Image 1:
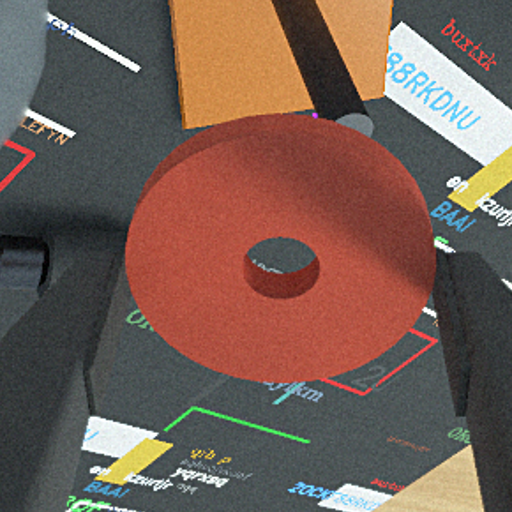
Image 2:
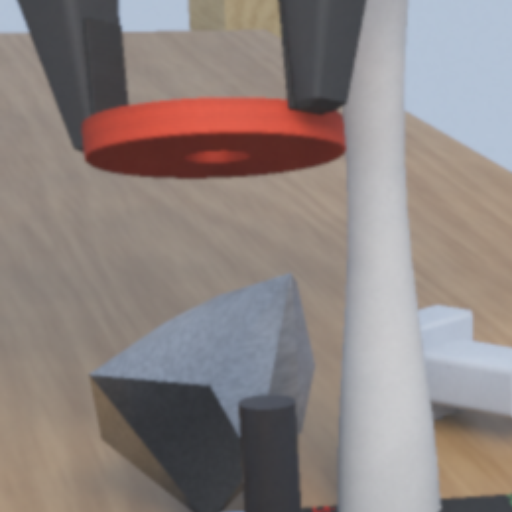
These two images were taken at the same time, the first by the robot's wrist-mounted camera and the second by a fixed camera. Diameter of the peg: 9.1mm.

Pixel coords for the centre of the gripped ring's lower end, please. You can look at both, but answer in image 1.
(281, 243)
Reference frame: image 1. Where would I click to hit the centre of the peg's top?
(350, 132)
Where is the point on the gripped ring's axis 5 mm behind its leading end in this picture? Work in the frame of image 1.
(281, 265)
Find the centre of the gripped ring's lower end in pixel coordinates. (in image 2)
(217, 157)
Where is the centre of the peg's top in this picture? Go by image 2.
(267, 401)
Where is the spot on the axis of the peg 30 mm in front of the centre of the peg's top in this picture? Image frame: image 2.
(256, 220)
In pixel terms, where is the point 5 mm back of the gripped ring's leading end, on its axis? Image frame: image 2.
(214, 127)
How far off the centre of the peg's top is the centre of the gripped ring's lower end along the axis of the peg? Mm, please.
35.9 mm
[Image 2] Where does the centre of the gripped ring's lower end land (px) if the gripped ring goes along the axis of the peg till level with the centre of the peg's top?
(230, 363)
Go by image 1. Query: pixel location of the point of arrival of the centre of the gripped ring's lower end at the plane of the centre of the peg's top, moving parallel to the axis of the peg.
(233, 84)
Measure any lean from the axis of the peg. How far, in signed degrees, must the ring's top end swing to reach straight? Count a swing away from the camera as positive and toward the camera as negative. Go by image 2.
-20°
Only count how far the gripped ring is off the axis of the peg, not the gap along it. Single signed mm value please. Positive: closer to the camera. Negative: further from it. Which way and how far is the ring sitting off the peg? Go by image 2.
-26.1
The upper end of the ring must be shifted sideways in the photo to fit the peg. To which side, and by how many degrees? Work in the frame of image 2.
Right, 2°
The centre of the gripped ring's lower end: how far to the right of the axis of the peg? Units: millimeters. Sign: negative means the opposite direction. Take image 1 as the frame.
-16.5
